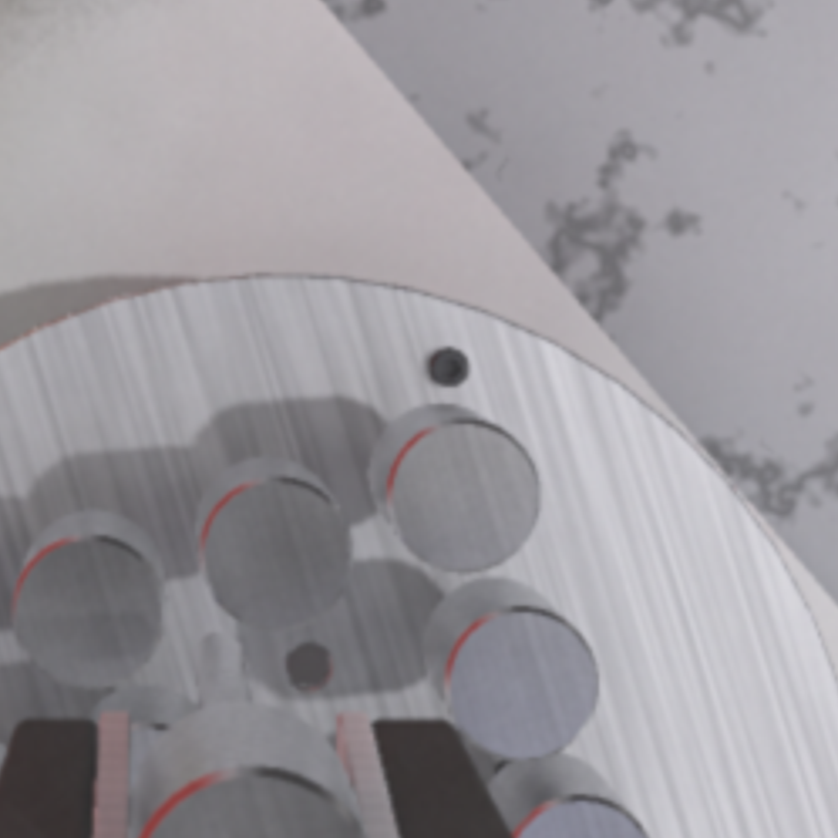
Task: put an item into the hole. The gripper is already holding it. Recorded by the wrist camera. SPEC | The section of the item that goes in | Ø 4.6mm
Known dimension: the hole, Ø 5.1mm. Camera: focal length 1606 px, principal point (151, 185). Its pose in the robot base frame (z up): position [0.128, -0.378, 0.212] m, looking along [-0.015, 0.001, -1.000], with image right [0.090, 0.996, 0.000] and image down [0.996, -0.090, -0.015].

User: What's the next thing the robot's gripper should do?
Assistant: Shift the item 12.0 mm to the right and 11.6 mm toward the bottom of the picture. Then guide it straight in.

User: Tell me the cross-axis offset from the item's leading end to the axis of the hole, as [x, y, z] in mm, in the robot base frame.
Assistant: [12.6, 11.0, 0.0]

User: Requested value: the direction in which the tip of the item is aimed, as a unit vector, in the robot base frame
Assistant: [0.00, 0.00, -1.00]

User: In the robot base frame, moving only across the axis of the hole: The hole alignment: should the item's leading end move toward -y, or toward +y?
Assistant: +y

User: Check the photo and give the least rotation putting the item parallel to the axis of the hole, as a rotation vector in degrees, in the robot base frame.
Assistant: [0, 0, 0]
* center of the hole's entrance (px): (308, 666)
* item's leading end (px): (218, 657)
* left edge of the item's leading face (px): (193, 657)
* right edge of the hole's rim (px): (330, 666)
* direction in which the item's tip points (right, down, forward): [0.00, 0.02, 1.00]
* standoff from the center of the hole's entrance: 37.9 mm
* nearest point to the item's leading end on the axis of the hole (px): (348, 783)
